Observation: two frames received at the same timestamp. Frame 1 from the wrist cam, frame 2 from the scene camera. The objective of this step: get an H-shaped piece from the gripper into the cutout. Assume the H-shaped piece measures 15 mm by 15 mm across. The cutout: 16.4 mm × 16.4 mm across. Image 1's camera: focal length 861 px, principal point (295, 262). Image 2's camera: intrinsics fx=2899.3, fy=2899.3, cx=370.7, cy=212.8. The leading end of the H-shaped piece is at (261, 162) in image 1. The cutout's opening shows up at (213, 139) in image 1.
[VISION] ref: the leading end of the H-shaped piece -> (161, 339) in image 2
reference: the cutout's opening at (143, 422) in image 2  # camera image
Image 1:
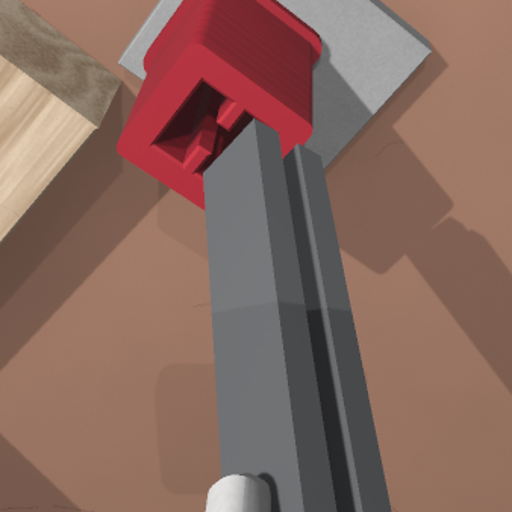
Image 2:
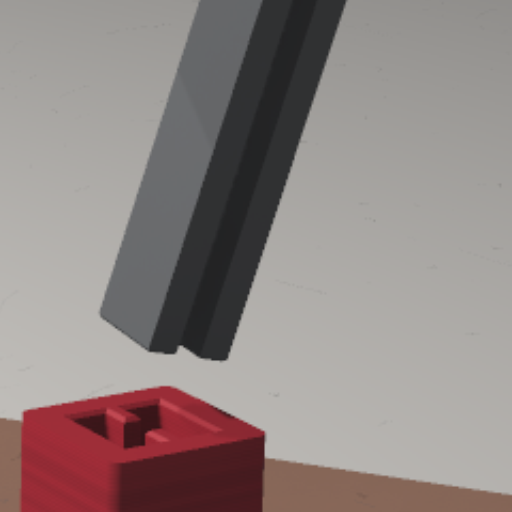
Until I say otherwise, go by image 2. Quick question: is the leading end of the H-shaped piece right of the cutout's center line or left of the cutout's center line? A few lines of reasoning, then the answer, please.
Tip at (161, 339), cutout at (143, 422)
Gap along the axis ≈ 10.4 mm
Pushed straight in, it lands at (160, 404)
Its miss has a component of 16.3 px right
Scale that way ≈ 6.54 px/mm
Offset = 16.3 / 6.54 = 2.5 mm
So: right

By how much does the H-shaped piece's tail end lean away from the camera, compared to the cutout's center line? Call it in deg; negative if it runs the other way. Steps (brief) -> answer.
If it were straight, the H-shaped piece would be seen about 73° from end-on
It's seen about 76° from end-on
Its tail end leans 76 - 73 = 3° away from the camera, so its tip points towards the camera
So: 3

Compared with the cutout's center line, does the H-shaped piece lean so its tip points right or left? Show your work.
Tip at (161, 339)
50 mm back along its center line: (262, 33)
If it were straight, that would be at (171, 20)
The difference has a component of 91.5 px right
At about 6.66 px/mm, that's 91.5 / 6.66 = 13.7 mm
Its tail end leans asin(13.7 / 50) = 16° that way, so its tip points left
So: left

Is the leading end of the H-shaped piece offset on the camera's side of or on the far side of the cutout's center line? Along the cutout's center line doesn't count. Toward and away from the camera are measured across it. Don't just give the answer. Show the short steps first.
Image 2: tip at (161, 339), cutout at (143, 422)
Image 1: tip at (261, 162), cutout at (213, 139)
Let g be the gap along the axis, d the offset away from image 2's camera, and s the offset to the right in image 2
s ≈ 2.5 mm
In image 2 it looks 12.8 mm out along the axis: 0.95 g + 0.32 d = 12.8
In image 1 it looks 9.2 mm across the axis (right is positive): 0.84 d + 0.54 s = 9.2
Solving: g = 10.3 mm, d = 9.3 mm
So: far side

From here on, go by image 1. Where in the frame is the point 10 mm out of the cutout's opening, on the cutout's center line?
(208, 164)

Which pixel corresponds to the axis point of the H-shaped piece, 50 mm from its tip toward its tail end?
(292, 401)

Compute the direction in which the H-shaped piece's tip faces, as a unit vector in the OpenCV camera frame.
[-0.11, -0.74, 0.66]

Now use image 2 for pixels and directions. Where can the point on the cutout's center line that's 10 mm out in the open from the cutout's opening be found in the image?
(144, 359)

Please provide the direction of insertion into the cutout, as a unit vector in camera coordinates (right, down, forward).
[-0.05, 0.97, 0.25]

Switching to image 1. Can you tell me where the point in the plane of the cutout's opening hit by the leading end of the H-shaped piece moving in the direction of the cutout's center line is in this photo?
(264, 137)

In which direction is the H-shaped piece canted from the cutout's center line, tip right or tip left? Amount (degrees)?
left, 10°

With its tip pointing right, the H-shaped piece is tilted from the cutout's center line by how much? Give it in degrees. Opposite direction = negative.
-10

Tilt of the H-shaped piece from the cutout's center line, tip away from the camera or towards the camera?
towards

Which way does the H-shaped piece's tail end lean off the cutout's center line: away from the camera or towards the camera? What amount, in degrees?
away, 13°

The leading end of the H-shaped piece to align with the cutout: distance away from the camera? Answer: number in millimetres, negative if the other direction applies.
2.4

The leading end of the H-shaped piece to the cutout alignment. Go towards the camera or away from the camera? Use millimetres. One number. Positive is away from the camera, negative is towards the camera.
2.4
